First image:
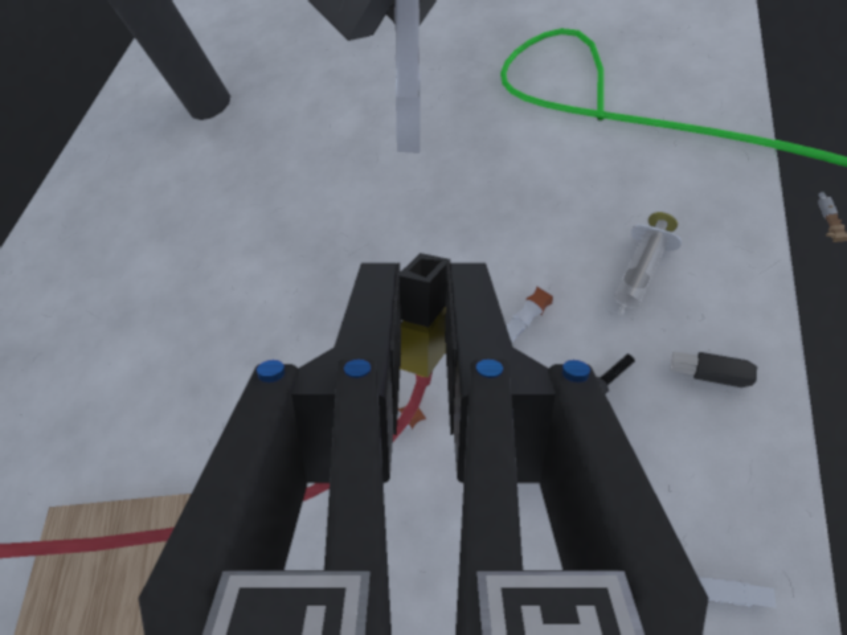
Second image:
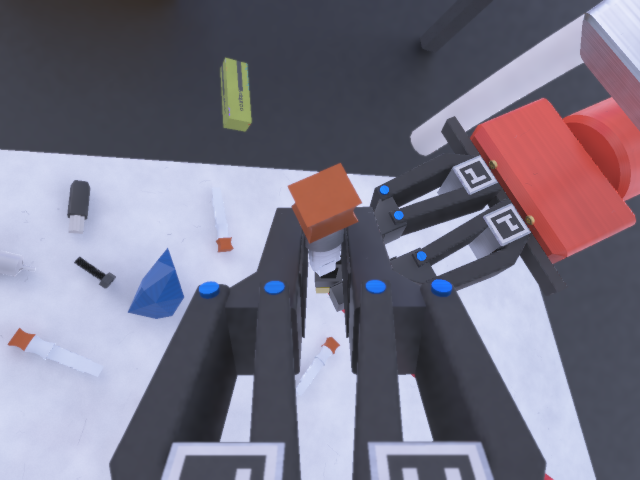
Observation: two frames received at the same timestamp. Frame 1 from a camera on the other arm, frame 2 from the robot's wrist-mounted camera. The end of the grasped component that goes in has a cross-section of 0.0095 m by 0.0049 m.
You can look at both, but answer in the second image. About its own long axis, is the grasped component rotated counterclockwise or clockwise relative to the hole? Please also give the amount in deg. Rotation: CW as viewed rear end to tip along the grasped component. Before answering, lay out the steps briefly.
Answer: Across its tip, its midline runs from (315, 272) to (334, 263)
Matched to the hole, that would run from (314, 268) to (335, 268)
So it's rolled about 25° counterclockwise
Answer: counterclockwise, 25°
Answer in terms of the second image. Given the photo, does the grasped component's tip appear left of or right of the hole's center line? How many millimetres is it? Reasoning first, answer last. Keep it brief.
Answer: Tip at (325, 268), hole at (328, 273)
Gap along the axis ≈ 27.6 mm
Pushed straight in, it lands at (325, 282)
Its miss has a component of 3.2 px left
Scale that way ≈ 2.12 px/mm
Offset = 3.2 / 2.12 = 1.5 mm
Answer: left, 1.5 mm
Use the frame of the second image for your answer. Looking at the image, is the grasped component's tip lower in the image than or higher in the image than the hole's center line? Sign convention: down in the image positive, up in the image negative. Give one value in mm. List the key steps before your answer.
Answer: Tip at (325, 268), hole at (328, 273)
Gap along the axis ≈ 27.6 mm
Pushed straight in, it lands at (325, 282)
Its miss has a component of 9.7 px down in the image
Scale that way ≈ 2.07 px/mm
Offset = 9.7 / 2.07 = 4.7 mm
Answer: 4.7
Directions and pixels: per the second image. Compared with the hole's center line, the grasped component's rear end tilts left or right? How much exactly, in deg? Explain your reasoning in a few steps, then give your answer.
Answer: Tip at (325, 268)
50 mm back along its center line: (324, 225)
If it were straight, that would be at (324, 225)
The difference has a component of 0.0 px right
At about 3.41 px/mm, that's 0.0 / 3.41 = 0.0 mm
Its rear end leans asin(0.0 / 50) = 0° that way
Answer: 0°
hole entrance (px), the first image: (424, 266)
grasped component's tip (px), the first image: (408, 147)
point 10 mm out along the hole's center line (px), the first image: (424, 228)
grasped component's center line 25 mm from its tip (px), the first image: (407, 17)
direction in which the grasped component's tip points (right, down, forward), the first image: [-0.01, 0.84, 0.54]
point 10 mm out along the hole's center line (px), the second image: (328, 267)
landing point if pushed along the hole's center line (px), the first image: (409, 260)
